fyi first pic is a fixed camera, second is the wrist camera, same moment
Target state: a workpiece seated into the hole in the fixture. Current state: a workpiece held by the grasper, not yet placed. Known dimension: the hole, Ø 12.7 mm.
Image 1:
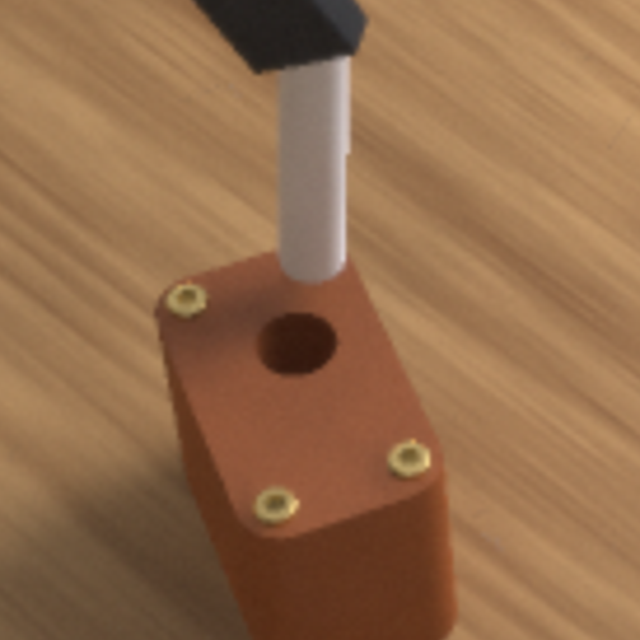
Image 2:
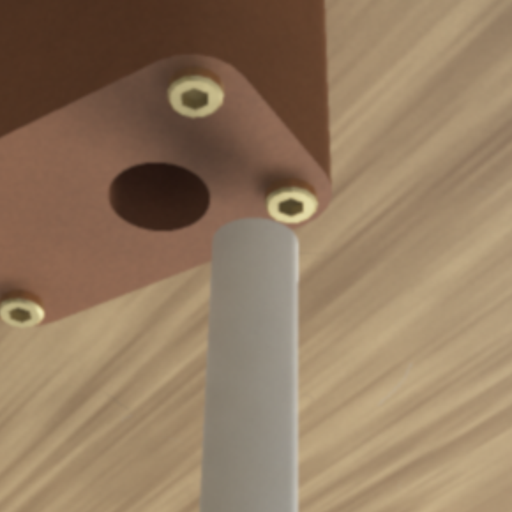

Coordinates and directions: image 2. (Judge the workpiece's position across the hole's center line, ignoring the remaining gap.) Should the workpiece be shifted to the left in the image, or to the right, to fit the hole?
It should be shifted to the left.

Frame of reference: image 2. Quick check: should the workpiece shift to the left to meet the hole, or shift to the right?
It should shift to the left.

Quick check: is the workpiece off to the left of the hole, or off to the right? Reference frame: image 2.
It's off to the right.

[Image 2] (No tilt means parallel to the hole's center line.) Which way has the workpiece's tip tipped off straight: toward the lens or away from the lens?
Toward the lens, by 5.2°.
